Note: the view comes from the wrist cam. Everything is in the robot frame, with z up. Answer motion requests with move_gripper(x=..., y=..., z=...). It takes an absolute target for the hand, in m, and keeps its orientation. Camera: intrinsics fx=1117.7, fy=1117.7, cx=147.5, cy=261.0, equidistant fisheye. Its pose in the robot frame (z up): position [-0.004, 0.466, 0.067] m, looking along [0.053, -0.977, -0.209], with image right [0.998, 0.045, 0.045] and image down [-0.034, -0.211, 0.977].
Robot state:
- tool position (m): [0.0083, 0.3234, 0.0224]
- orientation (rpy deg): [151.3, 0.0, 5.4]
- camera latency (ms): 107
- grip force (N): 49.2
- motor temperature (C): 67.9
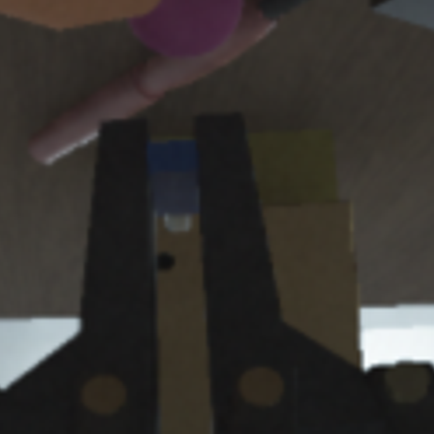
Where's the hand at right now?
[0.0083, 0.3234, 0.0224]
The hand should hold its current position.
move_gripper(x=0.0083, y=0.3234, z=0.0224)
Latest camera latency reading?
107 ms
